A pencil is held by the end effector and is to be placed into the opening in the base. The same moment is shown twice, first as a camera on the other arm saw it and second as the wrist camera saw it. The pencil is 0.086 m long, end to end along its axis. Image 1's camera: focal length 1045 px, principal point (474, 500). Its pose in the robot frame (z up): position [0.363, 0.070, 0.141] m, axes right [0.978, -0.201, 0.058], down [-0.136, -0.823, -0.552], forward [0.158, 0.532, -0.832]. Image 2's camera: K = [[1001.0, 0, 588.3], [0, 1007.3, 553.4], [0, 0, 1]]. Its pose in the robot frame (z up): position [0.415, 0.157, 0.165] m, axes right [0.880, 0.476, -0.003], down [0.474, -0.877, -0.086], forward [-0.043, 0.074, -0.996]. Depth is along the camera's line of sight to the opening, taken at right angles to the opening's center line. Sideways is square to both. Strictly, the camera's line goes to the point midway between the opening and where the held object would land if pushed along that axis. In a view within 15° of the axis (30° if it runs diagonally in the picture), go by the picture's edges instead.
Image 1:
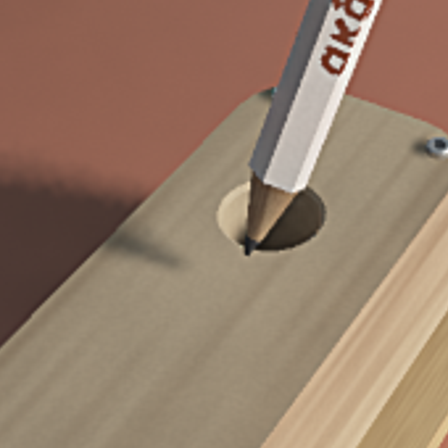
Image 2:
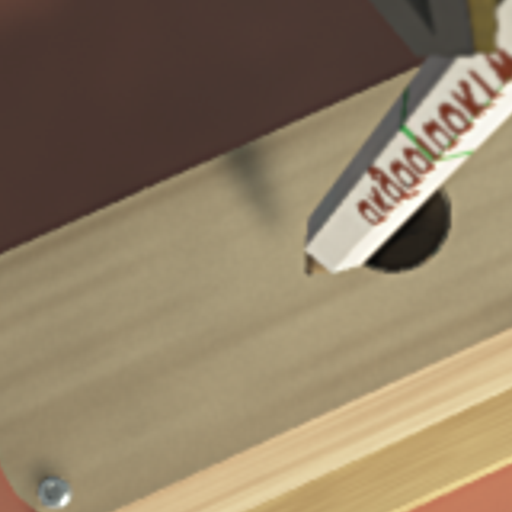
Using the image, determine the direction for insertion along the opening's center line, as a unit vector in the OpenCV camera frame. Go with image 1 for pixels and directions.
[-0.06, 0.55, 0.83]
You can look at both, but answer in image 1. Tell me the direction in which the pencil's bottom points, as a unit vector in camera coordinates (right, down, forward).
[-0.45, 0.72, 0.53]
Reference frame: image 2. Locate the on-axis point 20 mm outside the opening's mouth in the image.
(359, 143)
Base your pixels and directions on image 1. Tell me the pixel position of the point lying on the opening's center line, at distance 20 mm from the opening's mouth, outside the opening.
(256, 96)
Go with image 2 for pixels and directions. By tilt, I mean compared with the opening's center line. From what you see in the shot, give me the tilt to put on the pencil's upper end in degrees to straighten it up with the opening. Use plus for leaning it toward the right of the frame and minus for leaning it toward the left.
-25°
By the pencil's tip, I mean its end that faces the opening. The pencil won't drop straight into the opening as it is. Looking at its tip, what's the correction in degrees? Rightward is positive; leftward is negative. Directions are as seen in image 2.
+25°
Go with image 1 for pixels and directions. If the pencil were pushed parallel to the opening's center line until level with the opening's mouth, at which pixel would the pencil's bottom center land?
(250, 279)
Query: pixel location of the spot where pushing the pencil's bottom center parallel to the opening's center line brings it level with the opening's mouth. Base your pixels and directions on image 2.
(318, 284)
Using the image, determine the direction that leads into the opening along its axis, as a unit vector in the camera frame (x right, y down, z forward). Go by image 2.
[0.00, 0.09, 1.00]
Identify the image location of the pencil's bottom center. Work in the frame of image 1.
(246, 254)
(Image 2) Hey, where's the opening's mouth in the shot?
(393, 216)
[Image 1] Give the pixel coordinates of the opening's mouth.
(272, 213)
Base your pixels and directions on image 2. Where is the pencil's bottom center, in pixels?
(308, 271)
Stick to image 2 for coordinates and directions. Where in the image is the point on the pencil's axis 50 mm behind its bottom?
(456, 100)
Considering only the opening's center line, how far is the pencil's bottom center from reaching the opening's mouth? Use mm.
4.7 mm
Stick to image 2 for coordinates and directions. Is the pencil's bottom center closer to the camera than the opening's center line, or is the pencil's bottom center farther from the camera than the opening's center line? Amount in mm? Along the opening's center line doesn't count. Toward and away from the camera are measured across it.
closer, 2.9 mm
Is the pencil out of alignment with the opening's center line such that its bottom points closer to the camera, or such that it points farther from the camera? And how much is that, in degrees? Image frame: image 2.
farther, 18 degrees
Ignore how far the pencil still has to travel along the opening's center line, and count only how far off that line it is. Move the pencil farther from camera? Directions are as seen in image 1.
Yes
